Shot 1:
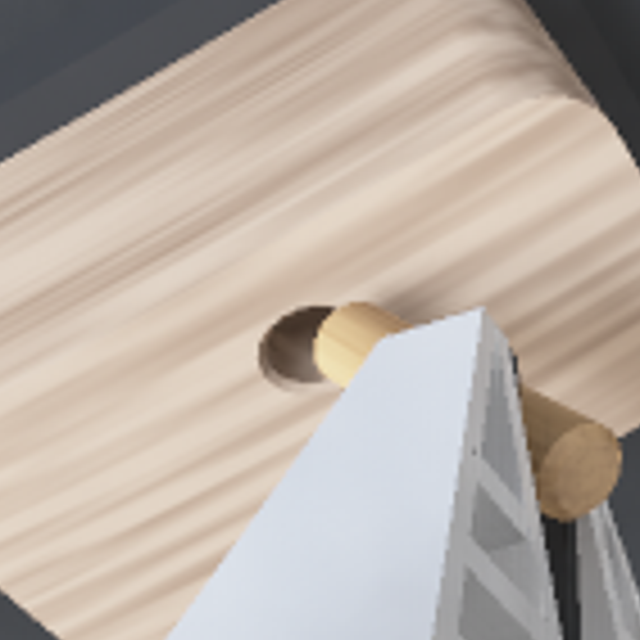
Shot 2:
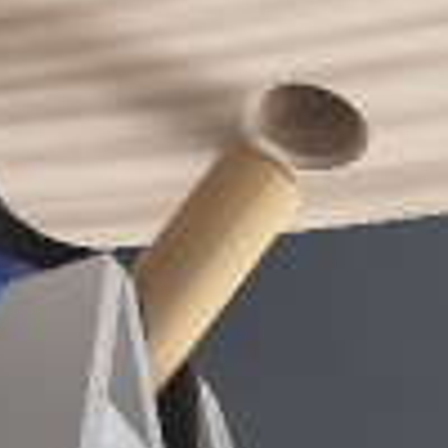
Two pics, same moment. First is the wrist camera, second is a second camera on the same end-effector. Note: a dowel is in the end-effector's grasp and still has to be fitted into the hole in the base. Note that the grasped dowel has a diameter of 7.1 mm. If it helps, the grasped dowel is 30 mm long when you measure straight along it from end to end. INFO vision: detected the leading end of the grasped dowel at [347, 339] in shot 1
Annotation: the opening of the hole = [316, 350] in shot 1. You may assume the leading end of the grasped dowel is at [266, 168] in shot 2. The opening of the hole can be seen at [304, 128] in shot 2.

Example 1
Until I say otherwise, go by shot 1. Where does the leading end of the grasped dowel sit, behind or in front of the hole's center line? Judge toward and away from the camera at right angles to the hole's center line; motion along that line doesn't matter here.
in front
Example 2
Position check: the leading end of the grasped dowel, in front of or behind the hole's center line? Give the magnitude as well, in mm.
in front, 2.3 mm
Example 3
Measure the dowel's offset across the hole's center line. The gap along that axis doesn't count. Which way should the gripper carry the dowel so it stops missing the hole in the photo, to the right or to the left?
It should carry it to the left.
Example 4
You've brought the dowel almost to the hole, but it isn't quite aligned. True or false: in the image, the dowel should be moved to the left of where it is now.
True
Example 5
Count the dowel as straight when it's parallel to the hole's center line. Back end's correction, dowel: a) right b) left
b
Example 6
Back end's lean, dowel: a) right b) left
a
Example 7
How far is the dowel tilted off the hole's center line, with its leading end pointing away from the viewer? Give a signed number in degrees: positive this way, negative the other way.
10
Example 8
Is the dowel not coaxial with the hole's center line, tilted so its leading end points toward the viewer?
no
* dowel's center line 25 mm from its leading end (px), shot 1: [542, 451]
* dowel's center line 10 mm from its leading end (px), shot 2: [190, 269]
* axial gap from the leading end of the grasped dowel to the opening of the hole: 2.4 mm
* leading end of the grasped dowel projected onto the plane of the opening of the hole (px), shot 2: [273, 145]
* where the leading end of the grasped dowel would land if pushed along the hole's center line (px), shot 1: [341, 321]
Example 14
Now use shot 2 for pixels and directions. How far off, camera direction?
2.9 mm too far from the camera.
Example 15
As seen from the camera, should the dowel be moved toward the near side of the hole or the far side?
near
